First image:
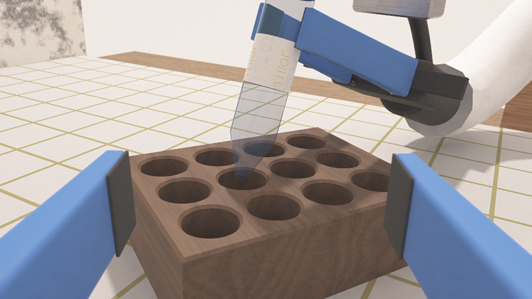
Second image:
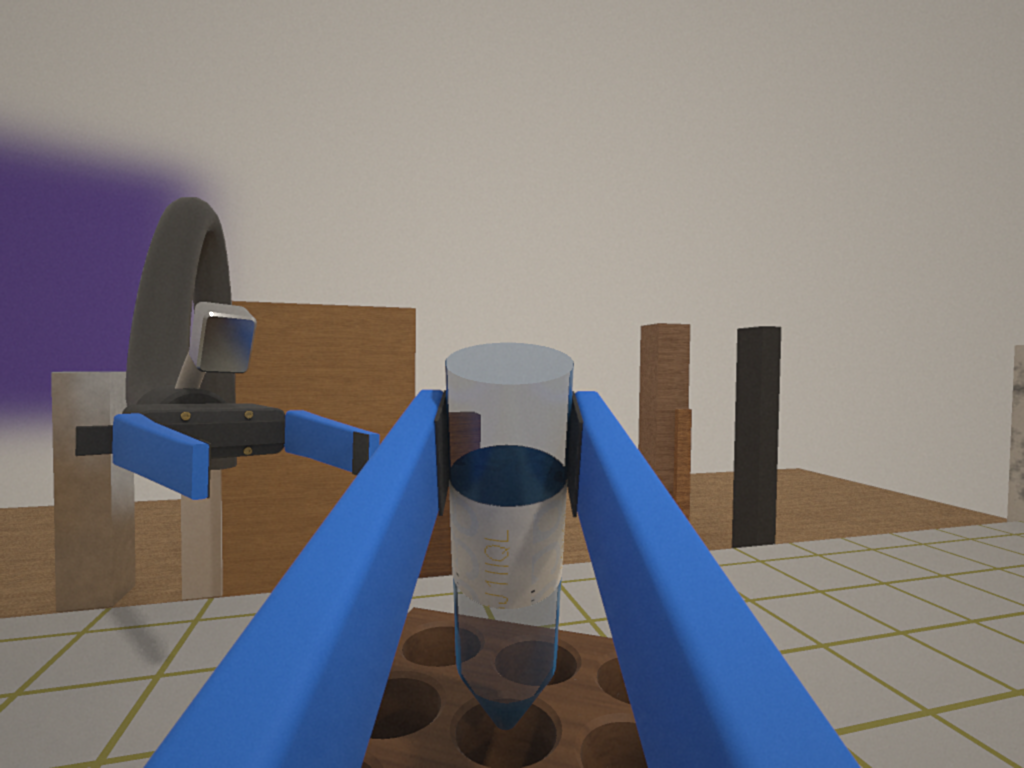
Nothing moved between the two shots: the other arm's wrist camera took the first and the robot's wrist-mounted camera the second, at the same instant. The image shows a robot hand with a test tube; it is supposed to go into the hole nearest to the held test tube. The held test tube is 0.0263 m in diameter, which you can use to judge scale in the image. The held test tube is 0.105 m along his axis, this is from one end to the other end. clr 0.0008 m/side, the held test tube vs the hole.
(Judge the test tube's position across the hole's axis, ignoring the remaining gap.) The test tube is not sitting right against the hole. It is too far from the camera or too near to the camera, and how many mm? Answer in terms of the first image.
Too near to the camera, by 0.9 mm.
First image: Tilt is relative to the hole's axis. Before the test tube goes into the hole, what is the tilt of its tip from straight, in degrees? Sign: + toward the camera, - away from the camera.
+14°
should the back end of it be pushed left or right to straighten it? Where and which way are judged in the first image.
left
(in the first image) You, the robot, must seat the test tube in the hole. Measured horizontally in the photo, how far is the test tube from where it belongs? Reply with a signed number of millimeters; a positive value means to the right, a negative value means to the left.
-0.7 mm
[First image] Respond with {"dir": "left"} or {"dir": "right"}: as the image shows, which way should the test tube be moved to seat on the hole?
{"dir": "right"}
